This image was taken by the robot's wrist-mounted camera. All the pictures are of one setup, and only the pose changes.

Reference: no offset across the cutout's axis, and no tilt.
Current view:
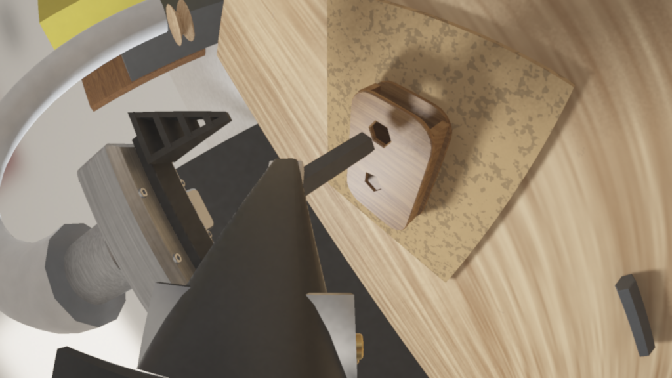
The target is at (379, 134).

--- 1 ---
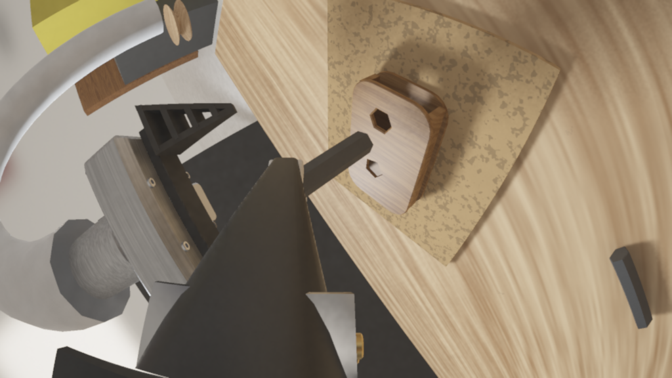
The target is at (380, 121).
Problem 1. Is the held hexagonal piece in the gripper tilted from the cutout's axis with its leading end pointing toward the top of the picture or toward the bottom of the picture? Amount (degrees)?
0 degrees

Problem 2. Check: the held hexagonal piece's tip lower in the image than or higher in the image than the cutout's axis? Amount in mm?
lower, 3.5 mm

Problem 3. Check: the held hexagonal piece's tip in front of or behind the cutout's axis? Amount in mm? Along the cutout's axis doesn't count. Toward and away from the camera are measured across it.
in front, 2.8 mm

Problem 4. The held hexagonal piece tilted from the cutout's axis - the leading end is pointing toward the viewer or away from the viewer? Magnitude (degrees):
0 degrees

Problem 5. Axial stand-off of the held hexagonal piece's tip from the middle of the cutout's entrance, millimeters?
15.4 mm

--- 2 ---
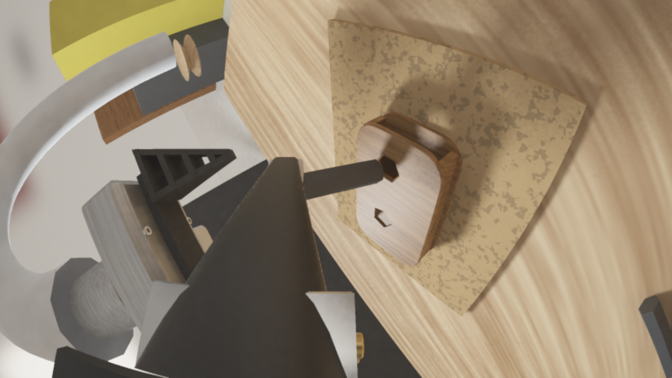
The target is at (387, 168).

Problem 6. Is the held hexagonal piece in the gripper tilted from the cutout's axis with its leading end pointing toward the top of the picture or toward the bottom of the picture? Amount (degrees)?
down, 18 degrees

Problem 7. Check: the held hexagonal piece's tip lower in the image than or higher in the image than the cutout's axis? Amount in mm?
higher, 1.4 mm

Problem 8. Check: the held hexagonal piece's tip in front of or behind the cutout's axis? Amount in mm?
behind, 1.0 mm

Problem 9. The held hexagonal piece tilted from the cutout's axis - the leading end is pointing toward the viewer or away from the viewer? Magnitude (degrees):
0 degrees

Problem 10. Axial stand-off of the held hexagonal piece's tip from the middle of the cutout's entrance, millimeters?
4.0 mm

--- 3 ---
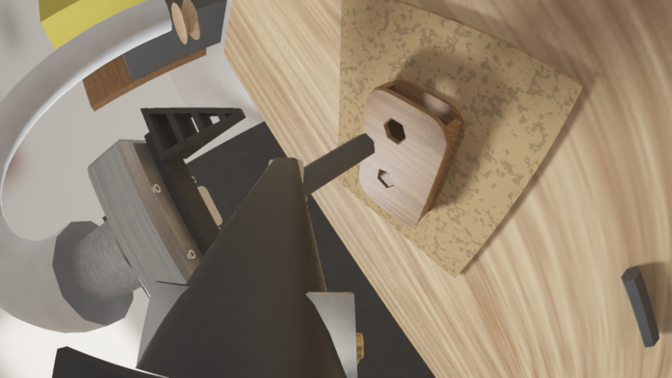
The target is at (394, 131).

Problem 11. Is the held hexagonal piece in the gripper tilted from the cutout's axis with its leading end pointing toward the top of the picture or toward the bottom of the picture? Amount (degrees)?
down, 1 degree

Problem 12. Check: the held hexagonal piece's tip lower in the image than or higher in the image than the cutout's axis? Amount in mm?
higher, 1.8 mm

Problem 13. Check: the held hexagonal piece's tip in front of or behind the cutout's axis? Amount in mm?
behind, 0.9 mm

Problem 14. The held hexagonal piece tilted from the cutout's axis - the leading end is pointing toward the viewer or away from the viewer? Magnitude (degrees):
toward, 1 degree

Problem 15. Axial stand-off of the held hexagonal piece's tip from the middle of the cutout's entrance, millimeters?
14.7 mm

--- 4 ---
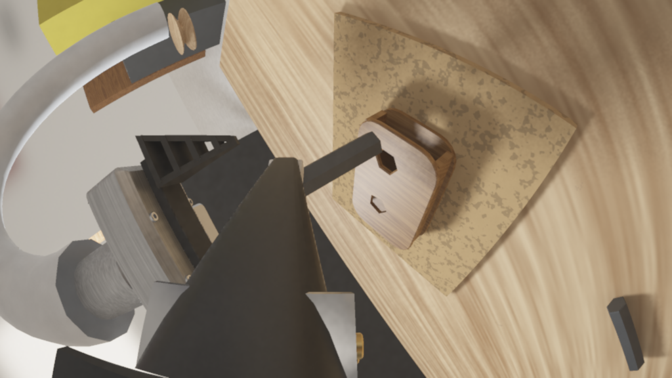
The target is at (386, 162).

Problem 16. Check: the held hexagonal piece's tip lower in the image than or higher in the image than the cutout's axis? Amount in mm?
higher, 9.2 mm

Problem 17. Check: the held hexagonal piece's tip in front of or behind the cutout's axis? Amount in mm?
in front, 11.6 mm

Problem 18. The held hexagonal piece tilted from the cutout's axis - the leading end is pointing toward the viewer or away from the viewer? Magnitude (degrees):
toward, 10 degrees

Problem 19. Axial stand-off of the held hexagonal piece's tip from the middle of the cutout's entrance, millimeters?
7.8 mm

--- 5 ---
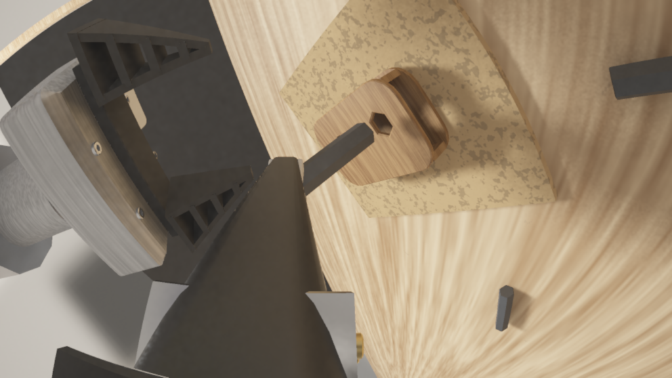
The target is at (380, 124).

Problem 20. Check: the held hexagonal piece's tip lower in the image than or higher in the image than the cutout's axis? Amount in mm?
higher, 1.2 mm

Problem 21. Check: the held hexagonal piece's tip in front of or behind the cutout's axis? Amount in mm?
in front, 1.3 mm

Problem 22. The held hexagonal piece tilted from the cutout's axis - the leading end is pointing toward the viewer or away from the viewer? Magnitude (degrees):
toward, 6 degrees

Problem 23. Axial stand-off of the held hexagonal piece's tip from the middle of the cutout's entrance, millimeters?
8.9 mm

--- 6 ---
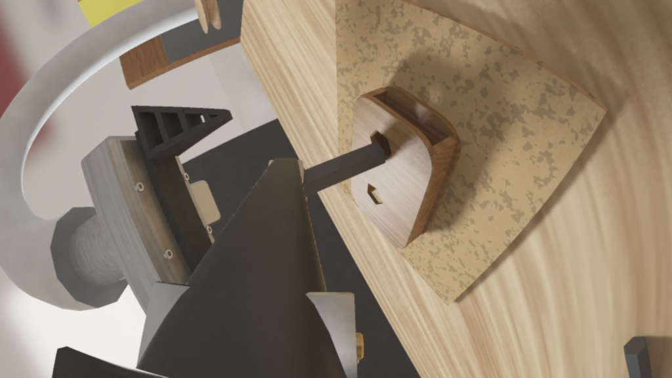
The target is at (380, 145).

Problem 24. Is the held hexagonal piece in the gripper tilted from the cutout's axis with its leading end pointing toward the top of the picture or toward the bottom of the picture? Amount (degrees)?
down, 5 degrees

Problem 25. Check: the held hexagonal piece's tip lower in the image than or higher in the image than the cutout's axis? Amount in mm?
lower, 2.2 mm

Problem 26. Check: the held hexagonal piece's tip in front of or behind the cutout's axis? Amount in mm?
behind, 2.2 mm

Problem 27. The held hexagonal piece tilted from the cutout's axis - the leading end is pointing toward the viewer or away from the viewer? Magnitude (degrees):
toward, 4 degrees

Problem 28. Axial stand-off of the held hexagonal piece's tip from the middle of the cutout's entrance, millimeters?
0.6 mm

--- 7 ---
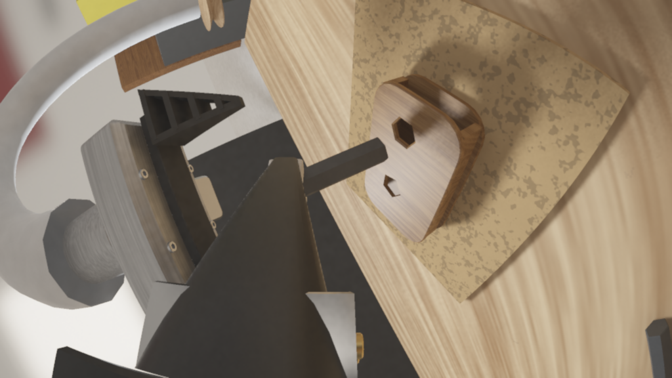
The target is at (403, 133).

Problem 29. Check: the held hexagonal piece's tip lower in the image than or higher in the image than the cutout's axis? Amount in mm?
lower, 1.9 mm

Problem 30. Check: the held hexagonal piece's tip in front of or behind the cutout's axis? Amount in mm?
behind, 4.7 mm

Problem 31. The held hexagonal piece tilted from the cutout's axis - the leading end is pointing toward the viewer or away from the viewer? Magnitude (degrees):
toward, 12 degrees

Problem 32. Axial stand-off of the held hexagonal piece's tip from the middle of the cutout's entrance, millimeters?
8.4 mm
